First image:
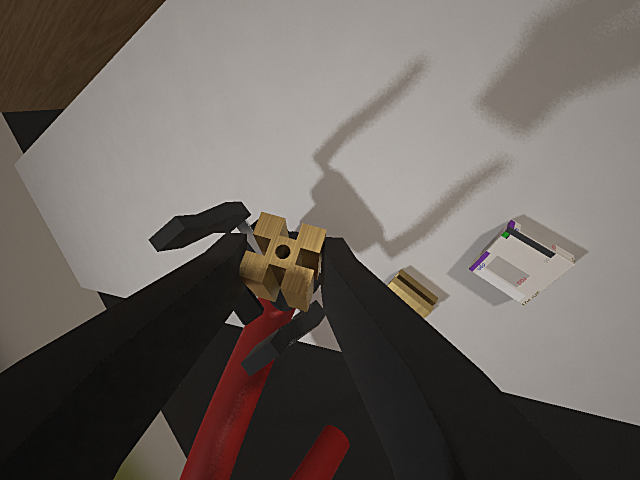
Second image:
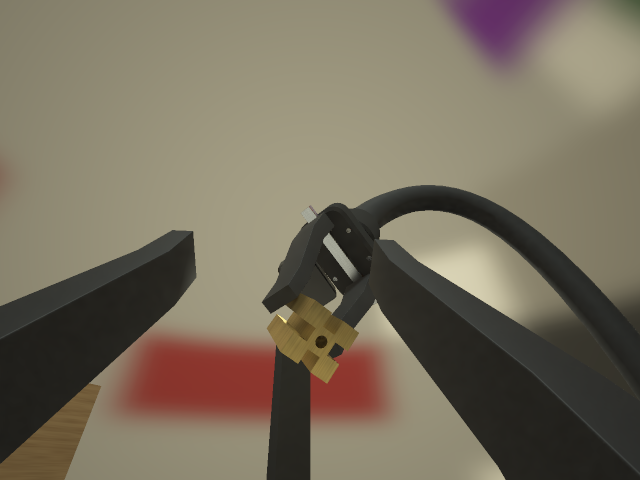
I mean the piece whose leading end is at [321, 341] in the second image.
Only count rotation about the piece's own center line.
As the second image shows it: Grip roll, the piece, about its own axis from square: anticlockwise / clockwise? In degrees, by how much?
anticlockwise, 15.3 degrees
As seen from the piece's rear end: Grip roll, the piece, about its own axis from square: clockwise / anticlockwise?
clockwise
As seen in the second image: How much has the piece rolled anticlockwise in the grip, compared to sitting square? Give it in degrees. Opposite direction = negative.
+15.3
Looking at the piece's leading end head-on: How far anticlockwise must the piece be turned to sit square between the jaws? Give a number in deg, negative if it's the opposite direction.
-15.3
